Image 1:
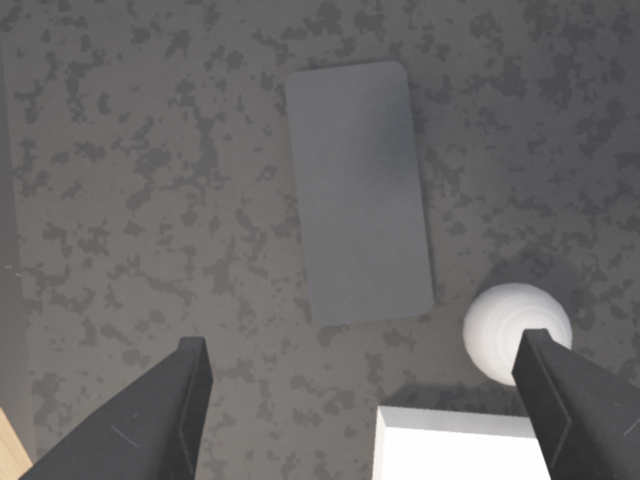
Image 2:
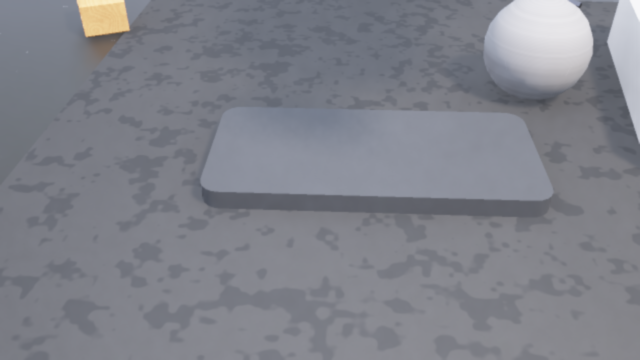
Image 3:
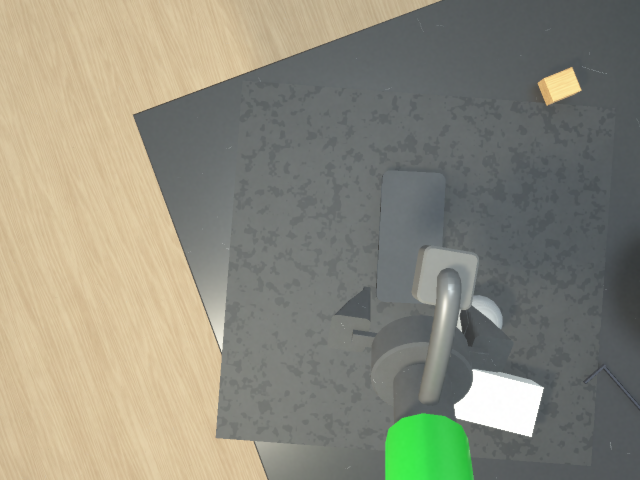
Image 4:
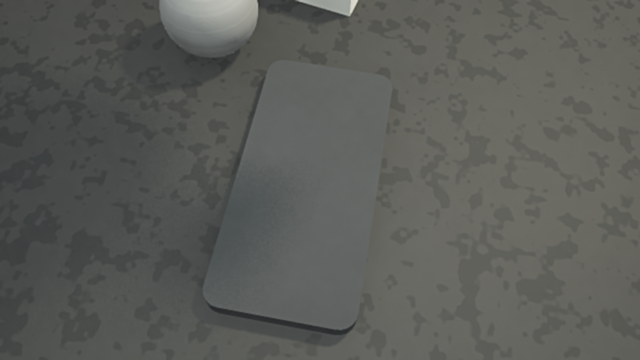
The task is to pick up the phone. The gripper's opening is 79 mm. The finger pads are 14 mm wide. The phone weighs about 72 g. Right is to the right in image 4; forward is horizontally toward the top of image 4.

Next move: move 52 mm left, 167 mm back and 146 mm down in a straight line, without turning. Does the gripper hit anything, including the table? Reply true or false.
false
